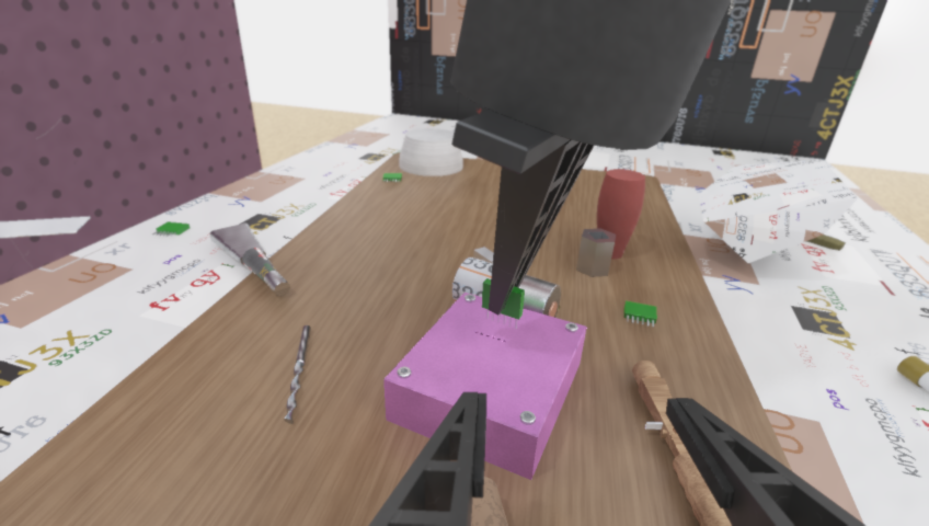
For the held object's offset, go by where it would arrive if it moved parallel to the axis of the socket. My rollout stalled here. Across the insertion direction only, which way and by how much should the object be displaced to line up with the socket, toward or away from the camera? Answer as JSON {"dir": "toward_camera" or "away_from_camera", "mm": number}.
{"dir": "away_from_camera", "mm": 4}
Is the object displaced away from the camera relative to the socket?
No
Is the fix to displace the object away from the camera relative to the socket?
Yes
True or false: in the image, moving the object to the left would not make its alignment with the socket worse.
True
